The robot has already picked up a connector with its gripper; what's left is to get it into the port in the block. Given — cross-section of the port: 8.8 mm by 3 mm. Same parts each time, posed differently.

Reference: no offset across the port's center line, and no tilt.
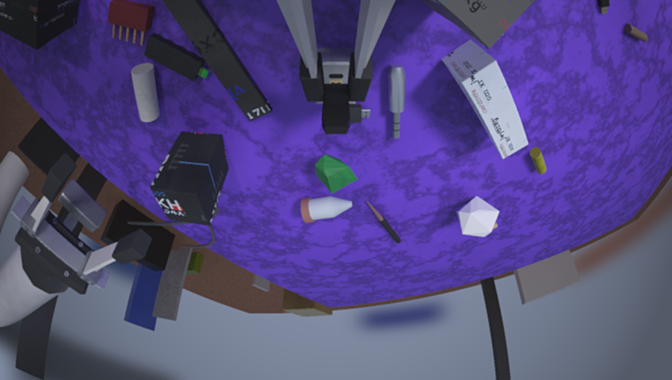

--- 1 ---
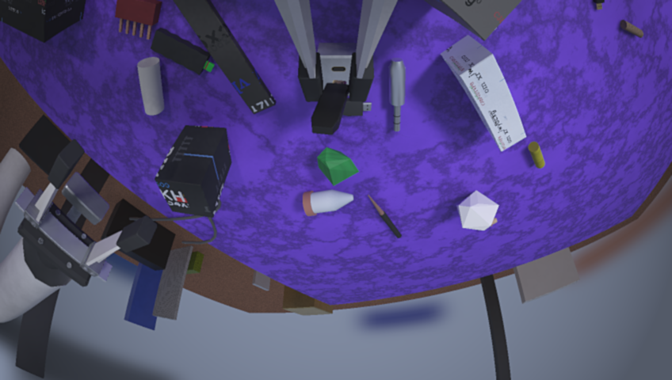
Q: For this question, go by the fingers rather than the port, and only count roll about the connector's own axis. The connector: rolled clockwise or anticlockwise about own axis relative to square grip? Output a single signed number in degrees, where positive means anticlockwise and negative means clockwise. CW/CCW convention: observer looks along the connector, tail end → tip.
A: 0.1
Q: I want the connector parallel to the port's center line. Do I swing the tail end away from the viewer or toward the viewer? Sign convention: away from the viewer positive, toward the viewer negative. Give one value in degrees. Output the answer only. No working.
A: -0.3
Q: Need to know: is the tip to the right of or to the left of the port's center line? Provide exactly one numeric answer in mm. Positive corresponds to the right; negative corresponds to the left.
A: 0.5
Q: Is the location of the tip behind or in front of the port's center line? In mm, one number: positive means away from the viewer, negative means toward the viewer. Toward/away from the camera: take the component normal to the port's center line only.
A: 1.3
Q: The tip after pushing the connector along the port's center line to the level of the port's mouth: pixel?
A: (339,70)
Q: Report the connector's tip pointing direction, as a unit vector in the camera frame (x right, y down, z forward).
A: [0.18, -0.78, 0.60]

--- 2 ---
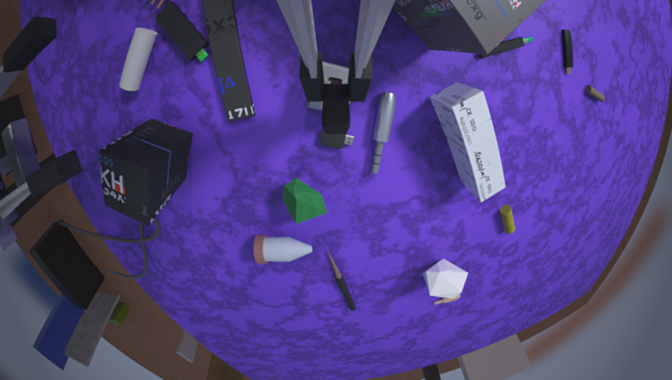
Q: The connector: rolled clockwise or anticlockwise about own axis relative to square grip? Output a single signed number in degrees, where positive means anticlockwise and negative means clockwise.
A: 0.0
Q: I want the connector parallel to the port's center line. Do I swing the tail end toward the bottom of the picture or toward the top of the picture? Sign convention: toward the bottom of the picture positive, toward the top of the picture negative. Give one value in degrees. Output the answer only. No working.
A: -20.5
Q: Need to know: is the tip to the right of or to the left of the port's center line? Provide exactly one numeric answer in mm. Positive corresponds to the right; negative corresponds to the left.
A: -0.2
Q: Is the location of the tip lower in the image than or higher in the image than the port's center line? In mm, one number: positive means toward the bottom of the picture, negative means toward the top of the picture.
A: -0.1
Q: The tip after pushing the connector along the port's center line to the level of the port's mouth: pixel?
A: (335,80)
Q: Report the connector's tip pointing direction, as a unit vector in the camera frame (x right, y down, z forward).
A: [0.00, -0.78, 0.62]

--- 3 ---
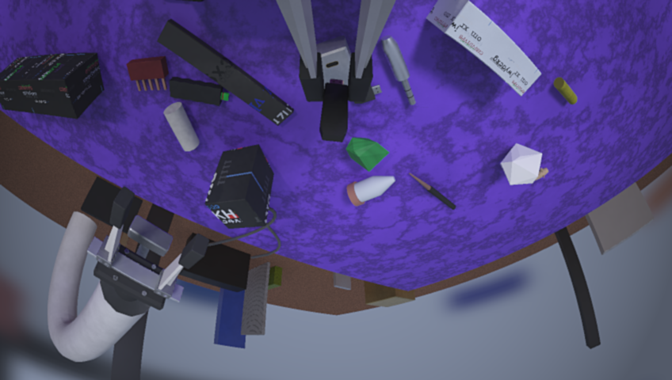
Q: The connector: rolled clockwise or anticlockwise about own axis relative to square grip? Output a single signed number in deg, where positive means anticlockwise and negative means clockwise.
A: -6.9
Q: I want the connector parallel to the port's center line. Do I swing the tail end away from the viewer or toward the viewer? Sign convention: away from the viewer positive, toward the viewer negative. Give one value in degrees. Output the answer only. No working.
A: -5.7
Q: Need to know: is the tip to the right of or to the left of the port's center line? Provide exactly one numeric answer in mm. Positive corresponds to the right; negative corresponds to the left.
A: 2.5
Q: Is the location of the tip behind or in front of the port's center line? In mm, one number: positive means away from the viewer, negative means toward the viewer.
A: -1.8
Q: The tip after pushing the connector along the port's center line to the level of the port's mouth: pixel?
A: (335,61)
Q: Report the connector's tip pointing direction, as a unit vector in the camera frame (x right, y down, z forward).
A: [0.04, -0.85, 0.52]

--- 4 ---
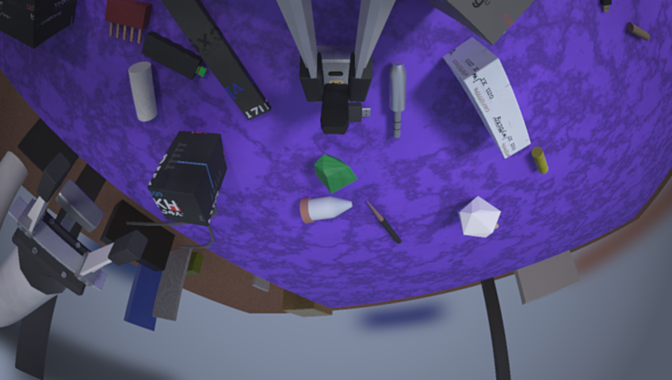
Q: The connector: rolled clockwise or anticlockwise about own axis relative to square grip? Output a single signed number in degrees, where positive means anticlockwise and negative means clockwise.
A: 0.0
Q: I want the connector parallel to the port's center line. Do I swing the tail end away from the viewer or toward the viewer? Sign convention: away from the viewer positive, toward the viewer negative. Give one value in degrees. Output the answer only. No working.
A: -0.1
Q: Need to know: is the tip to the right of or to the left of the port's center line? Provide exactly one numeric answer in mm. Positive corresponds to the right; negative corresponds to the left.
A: 0.5
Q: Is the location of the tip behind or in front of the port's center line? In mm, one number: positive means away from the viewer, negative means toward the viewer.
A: 2.6
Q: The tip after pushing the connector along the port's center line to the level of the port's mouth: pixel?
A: (336,77)
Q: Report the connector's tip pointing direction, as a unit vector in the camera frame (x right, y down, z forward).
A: [0.02, -0.78, 0.62]

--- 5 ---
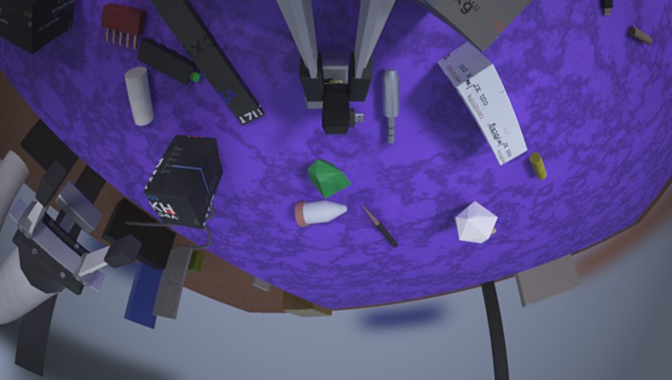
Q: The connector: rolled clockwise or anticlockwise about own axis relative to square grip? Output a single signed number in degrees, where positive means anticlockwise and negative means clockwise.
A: 0.4
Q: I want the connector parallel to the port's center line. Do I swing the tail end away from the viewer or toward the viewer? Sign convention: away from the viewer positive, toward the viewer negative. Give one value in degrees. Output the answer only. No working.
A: 0.0
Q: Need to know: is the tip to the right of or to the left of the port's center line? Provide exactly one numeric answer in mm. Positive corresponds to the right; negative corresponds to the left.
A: 6.0
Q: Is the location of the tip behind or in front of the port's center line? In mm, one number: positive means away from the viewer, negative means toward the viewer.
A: -1.0
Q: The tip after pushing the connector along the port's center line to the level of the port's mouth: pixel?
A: (336,79)
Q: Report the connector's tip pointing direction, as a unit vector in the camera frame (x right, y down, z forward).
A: [0.00, -0.78, 0.62]

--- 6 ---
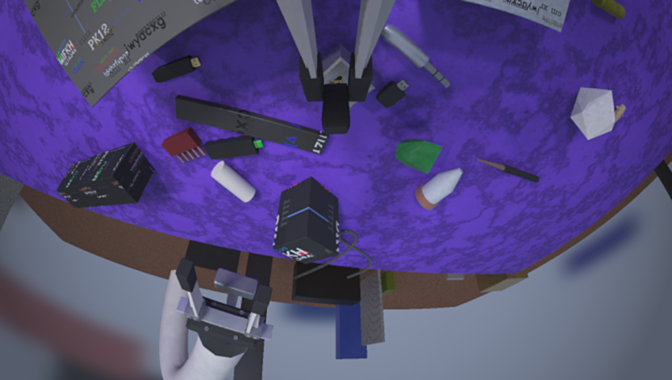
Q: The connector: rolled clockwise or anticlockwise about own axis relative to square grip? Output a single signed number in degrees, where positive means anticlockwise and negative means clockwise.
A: 2.8
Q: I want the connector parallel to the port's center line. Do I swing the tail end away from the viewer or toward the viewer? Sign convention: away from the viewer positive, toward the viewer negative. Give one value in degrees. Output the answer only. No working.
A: 0.0
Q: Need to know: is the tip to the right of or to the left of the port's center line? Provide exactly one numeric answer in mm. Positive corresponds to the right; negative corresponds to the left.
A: -0.4
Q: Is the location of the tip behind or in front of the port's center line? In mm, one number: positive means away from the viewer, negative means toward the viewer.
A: -2.8
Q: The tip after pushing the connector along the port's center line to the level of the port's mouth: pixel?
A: (336,76)
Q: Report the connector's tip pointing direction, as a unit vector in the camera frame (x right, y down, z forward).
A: [0.00, -0.78, 0.62]

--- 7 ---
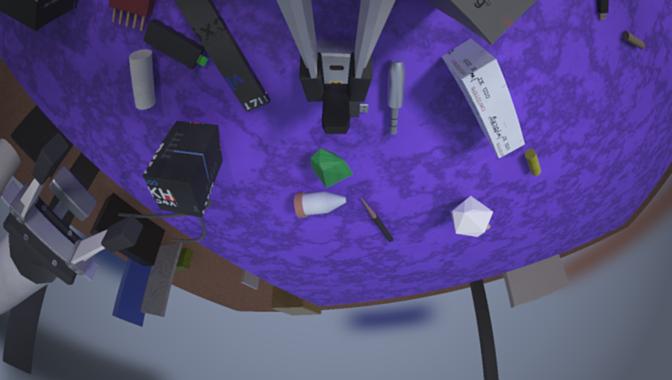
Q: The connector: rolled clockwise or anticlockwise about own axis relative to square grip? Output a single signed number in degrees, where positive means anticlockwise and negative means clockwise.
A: 0.0
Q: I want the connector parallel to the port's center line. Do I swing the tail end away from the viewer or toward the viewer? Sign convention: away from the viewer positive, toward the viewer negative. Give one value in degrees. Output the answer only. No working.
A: 0.0
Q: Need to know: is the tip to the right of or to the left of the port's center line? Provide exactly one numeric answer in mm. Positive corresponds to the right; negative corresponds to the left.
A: -0.5
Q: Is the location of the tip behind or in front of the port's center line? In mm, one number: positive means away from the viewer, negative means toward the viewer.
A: 4.7
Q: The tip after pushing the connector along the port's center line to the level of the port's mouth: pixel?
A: (336,74)
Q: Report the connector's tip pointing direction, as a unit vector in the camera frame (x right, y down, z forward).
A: [0.00, -0.78, 0.62]
